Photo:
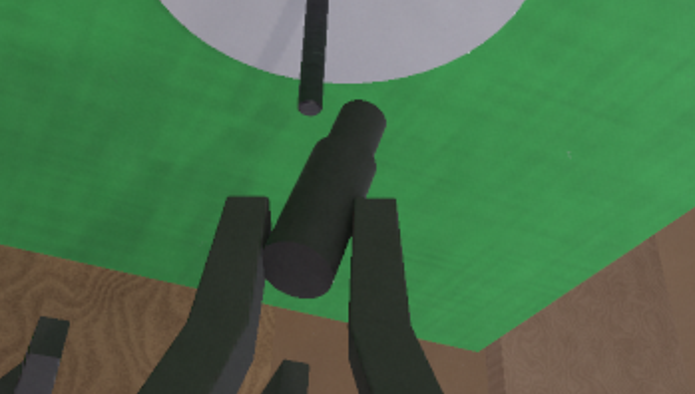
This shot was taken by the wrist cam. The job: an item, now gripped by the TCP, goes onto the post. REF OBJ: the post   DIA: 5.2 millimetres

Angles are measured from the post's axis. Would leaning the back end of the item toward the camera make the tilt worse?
Yes
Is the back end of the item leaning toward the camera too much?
Yes
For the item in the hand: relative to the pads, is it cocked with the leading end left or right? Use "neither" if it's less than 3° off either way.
right
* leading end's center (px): (362, 119)
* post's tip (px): (309, 109)
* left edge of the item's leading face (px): (339, 114)
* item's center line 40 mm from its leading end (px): (302, 254)
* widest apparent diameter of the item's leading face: 49 px
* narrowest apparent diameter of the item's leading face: 38 px
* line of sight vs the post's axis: 52°
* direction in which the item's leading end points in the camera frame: [0.25, -0.53, 0.81]
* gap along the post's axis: 0.19 cm
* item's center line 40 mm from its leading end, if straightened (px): (358, 299)
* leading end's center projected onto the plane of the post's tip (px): (363, 112)
